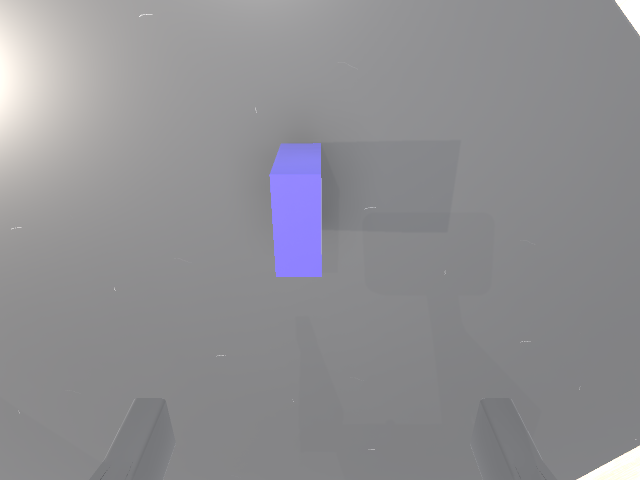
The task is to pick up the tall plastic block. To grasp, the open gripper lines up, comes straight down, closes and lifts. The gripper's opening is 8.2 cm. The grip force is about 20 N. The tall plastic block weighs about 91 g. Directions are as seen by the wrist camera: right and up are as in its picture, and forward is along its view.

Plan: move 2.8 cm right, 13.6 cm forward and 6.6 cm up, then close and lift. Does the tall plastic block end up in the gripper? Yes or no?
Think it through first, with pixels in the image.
Open fingertips: [299, 211] and [436, 211]
Their height above the table: 3.7 cm
Way in: a finger hits the tall plastic block at [282, 216].
Answer: No

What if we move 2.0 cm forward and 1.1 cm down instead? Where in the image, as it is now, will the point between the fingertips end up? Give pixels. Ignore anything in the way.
[322, 429]

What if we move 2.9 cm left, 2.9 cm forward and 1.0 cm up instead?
[237, 355]
